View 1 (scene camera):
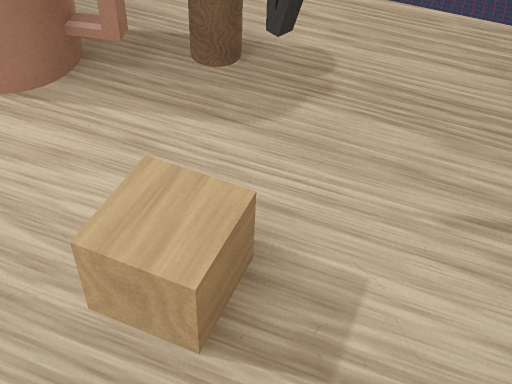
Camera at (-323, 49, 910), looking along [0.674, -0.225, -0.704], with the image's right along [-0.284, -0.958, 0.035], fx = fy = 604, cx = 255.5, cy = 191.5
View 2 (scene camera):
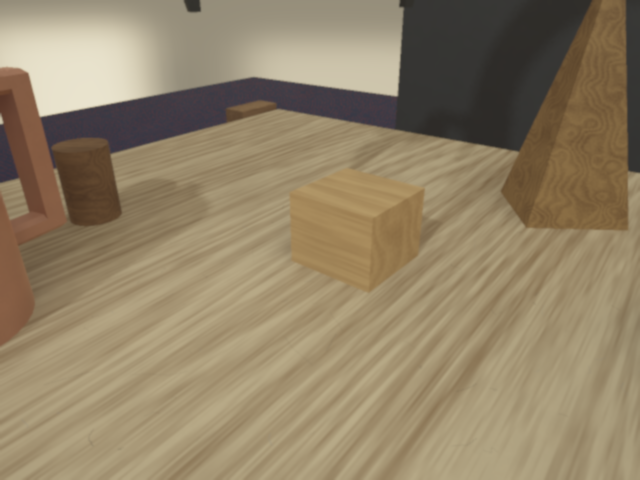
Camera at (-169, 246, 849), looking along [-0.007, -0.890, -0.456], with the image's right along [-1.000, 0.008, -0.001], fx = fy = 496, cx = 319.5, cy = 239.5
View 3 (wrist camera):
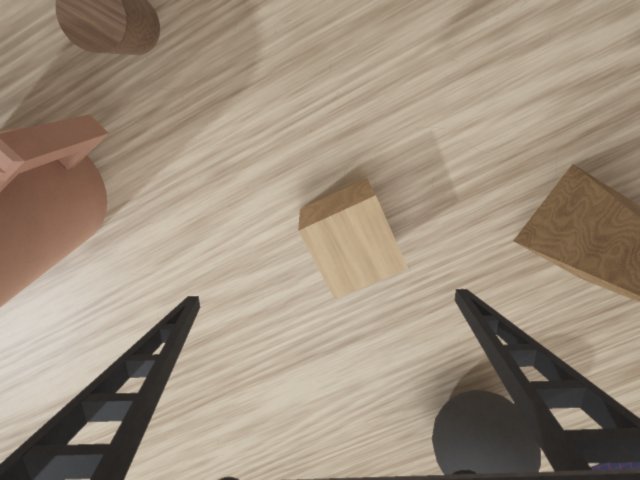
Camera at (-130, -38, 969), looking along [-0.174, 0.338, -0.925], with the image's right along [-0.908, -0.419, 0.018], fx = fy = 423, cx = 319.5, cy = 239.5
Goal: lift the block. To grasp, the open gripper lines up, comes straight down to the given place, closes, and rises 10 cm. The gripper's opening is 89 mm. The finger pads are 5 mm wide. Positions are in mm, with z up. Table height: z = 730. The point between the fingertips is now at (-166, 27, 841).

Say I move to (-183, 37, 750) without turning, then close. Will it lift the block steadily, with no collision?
Yes

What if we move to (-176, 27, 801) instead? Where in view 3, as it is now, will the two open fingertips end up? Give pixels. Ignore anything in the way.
(242, 262) and (445, 257)

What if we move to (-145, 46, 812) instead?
(152, 283) and (366, 278)
